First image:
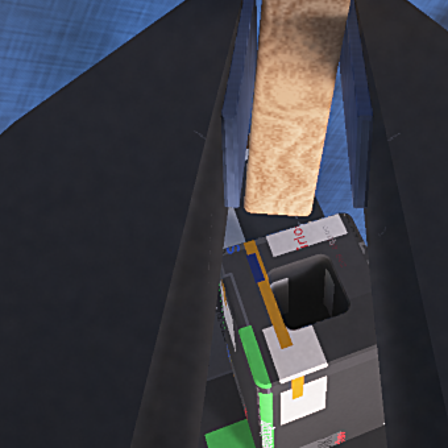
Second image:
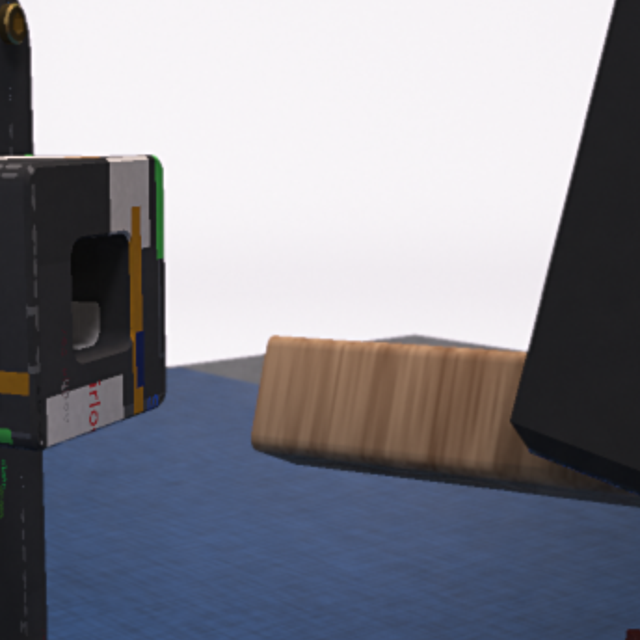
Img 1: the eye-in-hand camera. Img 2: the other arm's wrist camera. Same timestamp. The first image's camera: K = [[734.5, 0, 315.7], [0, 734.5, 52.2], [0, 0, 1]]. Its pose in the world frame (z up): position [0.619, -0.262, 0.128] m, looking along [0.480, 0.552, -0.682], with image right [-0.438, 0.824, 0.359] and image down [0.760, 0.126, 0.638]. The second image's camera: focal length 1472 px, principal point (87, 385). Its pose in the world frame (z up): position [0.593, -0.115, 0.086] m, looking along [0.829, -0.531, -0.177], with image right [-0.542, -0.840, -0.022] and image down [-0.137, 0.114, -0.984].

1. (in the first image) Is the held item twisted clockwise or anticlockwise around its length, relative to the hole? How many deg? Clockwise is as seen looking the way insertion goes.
Clockwise, 20.5°

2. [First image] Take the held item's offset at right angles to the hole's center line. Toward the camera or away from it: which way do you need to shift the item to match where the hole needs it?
Toward

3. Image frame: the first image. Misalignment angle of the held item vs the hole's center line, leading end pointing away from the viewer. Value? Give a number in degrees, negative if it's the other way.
-1.5

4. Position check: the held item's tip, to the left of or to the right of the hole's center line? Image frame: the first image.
Left

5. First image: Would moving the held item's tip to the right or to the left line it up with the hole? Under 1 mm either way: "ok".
Right

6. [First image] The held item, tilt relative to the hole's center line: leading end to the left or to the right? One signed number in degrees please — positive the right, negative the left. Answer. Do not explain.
-5.4

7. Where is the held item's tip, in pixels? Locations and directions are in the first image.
(278, 187)

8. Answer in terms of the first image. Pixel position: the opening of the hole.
(307, 290)

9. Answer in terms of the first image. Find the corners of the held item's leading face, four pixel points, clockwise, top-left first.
(247, 159), (311, 164), (311, 216), (243, 212)

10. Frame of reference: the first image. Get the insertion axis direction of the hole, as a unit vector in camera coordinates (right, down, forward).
[-0.02, 0.74, 0.68]

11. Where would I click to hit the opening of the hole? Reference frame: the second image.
(104, 295)

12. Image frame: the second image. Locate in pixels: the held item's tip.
(285, 401)

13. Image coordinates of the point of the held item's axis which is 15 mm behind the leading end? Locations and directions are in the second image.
(442, 416)

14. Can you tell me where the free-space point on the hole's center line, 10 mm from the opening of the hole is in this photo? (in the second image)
(199, 300)

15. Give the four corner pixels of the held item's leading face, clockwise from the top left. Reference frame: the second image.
(268, 332), (320, 357), (302, 466), (248, 448)

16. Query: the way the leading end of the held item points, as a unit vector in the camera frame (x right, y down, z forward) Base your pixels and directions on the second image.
[-0.81, -0.08, 0.59]

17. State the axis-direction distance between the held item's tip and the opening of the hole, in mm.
17.7 mm

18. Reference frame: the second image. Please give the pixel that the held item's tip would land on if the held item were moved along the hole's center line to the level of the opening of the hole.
(115, 387)

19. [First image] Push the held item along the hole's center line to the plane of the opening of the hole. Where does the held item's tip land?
(279, 249)

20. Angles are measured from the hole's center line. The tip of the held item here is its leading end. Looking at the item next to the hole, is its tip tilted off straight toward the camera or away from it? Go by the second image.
Its tip is tilted off away from the camera.

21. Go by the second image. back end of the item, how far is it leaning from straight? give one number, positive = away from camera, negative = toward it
-5.6°

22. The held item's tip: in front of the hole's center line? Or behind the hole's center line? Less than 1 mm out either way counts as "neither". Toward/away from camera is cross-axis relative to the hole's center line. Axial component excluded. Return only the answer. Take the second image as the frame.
Behind

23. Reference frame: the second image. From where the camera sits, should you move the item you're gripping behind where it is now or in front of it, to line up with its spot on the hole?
In front
